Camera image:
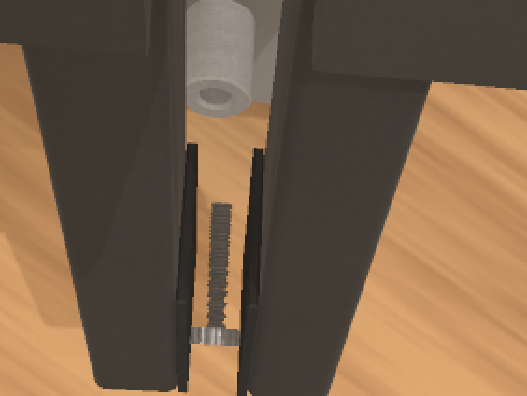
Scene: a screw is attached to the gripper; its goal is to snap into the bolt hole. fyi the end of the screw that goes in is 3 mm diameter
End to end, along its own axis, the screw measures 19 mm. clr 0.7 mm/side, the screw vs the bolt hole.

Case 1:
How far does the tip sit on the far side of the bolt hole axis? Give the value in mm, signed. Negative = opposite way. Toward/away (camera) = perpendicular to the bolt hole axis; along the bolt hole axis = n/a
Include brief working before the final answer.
Tip at (221, 203), bolt hole at (215, 99)
Gap along the axis ≈ 18.7 mm
Pushed straight in, it lands at (229, 78)
Its miss has a component of 21.7 px closer to the camera
Scale that way ≈ 4.04 px/mm
Offset = 21.7 / 4.04 = 5.4 mm
=> -5.4
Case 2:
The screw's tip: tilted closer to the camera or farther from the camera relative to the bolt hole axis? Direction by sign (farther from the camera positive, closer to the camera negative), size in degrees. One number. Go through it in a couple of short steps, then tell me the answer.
If it were straight, the screw would be seen about 64° from end-on
It's seen about 81° from end-on
Its tail end leans 81 - 64 = 17° farther from the camera, so its tip points closer to the camera
=> -17
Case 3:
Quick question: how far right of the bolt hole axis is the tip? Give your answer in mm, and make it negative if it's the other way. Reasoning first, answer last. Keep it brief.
Tip at (221, 203), bolt hole at (215, 99)
Gap along the axis ≈ 18.7 mm
Pushed straight in, it lands at (229, 78)
Its miss has a component of 12.7 px right
Scale that way ≈ 7.14 px/mm
Offset = 12.7 / 7.14 = 1.8 mm
=> +1.8
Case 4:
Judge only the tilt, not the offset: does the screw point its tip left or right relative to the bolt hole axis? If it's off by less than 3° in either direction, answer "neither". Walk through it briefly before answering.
Tip at (221, 203)
10 mm back along its center line: (218, 279)
If it were straight, that would be at (217, 273)
The difference has a component of 1.2 px right
At about 7.53 px/mm, that's 1.2 / 7.53 = 0.2 mm
Its tail end leans asin(0.2 / 10) = 1° that way, so its tip points left
=> neither
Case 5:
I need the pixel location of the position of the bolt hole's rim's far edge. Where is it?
(214, 107)
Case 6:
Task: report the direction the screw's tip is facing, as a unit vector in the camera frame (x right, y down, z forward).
[0.05, -0.99, -0.10]
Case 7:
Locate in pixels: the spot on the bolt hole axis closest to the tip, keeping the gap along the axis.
(207, 220)
